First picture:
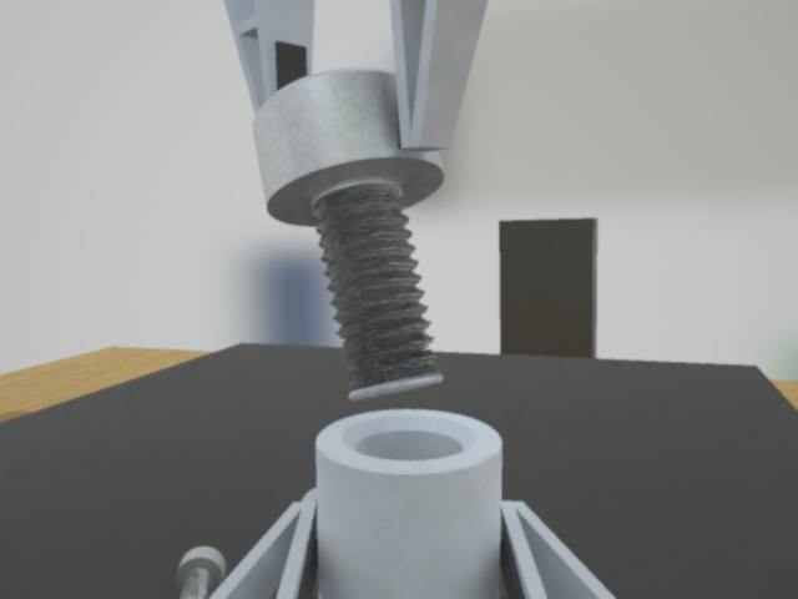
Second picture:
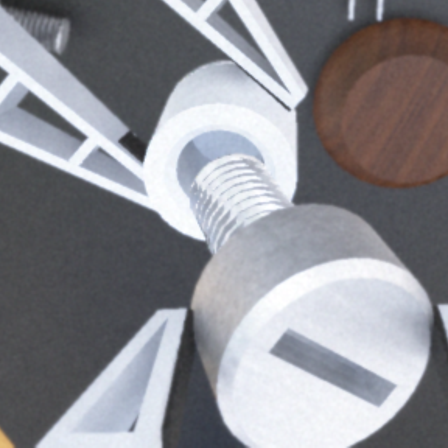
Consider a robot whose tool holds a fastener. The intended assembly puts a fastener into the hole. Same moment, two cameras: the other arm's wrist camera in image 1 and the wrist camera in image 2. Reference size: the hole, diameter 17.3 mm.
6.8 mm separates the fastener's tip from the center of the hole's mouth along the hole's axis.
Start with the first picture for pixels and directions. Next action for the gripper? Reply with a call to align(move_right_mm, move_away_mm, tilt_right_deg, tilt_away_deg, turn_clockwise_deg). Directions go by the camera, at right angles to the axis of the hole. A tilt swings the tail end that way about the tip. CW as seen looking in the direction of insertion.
align(1.9, -1.6, 12, -17, 0)
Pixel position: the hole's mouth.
[408, 435]
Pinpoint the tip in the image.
[396, 391]
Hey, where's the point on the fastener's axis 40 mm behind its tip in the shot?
[349, 159]
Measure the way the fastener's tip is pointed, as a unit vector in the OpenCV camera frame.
[0.20, 0.96, -0.17]
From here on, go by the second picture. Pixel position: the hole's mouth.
[220, 176]
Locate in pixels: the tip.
[230, 190]
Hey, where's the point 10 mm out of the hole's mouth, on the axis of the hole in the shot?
[215, 200]
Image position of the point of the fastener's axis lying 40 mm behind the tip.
[309, 325]
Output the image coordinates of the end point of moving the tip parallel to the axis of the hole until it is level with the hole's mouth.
[233, 174]
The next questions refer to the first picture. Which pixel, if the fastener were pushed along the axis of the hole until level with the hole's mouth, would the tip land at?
[396, 432]
